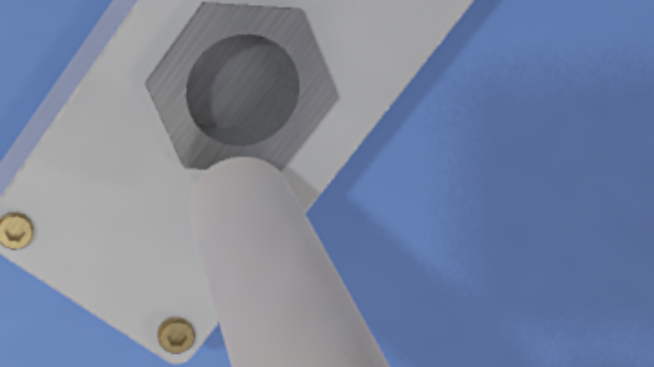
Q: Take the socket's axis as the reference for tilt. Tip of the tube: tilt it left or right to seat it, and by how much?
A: Left by 3°

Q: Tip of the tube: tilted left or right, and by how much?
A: Right by 3°

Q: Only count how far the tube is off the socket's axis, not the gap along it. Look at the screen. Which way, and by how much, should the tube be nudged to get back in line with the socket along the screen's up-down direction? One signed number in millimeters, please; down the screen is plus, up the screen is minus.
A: -17 mm

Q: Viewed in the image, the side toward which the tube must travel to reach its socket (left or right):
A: Right

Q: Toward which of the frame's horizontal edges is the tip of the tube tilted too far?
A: Toward the top edge

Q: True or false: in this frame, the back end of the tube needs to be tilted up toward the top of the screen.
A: True
